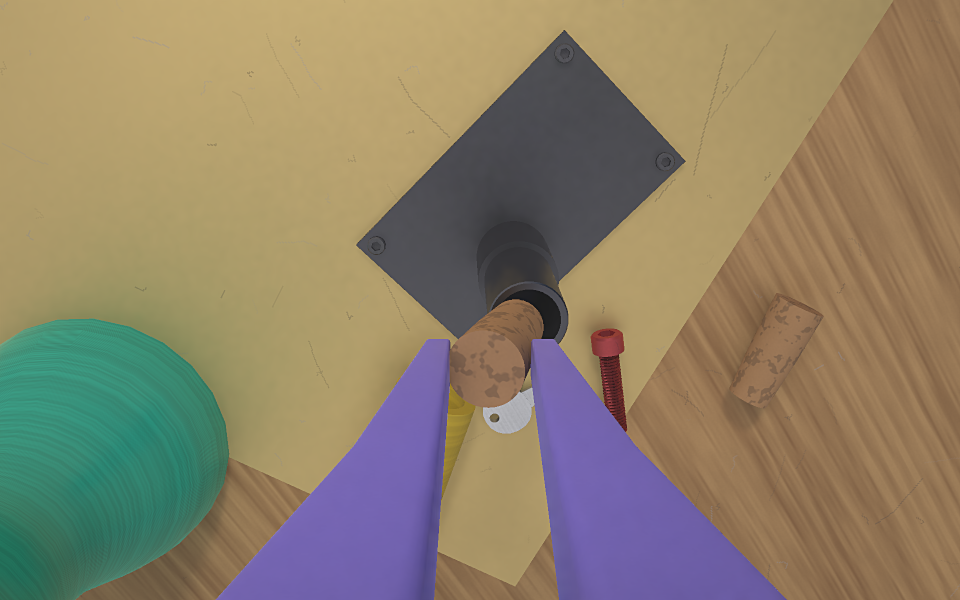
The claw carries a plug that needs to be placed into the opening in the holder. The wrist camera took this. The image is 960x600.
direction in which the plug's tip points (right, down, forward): [0.22, -0.22, 0.95]
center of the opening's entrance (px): [528, 320]
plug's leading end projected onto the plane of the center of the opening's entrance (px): [515, 322]
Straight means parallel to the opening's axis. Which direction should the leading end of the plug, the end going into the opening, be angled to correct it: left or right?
left
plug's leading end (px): [516, 326]
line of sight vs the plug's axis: 18°
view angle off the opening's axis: 19°
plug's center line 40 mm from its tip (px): [486, 367]
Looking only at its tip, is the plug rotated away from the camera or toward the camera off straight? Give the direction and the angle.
Away from the camera, 7°
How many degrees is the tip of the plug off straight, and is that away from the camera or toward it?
7°, away from the camera
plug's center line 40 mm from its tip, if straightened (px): [527, 381]
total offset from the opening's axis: 3.7 mm
